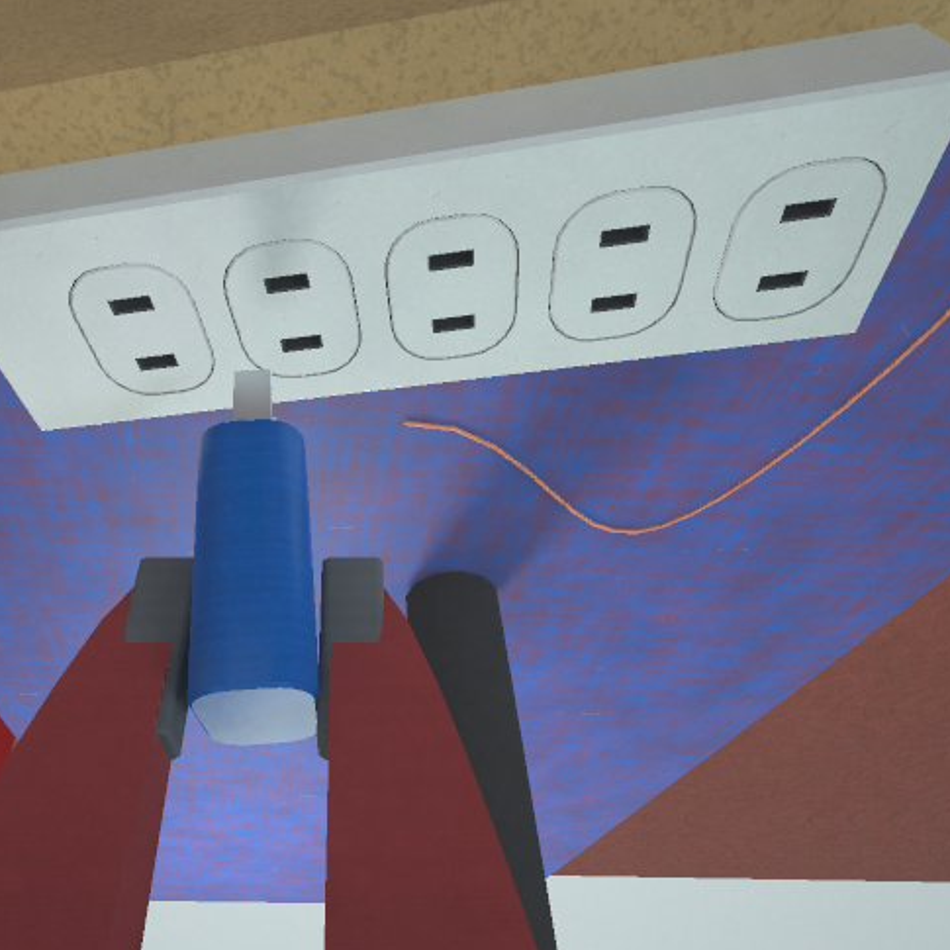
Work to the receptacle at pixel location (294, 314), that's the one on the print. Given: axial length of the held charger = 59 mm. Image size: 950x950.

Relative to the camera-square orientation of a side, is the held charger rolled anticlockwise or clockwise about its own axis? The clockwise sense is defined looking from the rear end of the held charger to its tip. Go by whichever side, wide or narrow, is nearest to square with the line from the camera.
Anticlockwise
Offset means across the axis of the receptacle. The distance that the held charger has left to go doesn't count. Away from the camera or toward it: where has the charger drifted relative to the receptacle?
Away from it
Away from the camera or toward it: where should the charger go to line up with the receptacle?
Toward it
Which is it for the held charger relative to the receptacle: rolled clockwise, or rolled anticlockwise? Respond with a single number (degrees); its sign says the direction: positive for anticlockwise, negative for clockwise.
-9
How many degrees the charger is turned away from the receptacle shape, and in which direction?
9° clockwise
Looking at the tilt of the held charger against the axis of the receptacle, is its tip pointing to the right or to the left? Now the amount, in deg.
Left, 5°
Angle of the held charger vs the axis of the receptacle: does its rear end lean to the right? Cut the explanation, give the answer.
Yes
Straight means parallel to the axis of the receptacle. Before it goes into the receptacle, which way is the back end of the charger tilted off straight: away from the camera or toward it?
The back end is tilted 7° away from the camera.
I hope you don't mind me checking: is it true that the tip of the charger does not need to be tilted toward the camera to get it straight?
Yes
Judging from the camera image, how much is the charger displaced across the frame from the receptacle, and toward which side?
5.3 mm toward the left
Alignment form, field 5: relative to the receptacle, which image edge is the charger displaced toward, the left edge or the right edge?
Left edge
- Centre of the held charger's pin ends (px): (256, 396)
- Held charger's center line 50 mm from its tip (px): (259, 658)
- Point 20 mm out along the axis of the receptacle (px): (288, 385)
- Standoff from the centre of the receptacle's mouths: 11.2 mm
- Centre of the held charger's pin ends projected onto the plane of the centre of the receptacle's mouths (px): (261, 358)
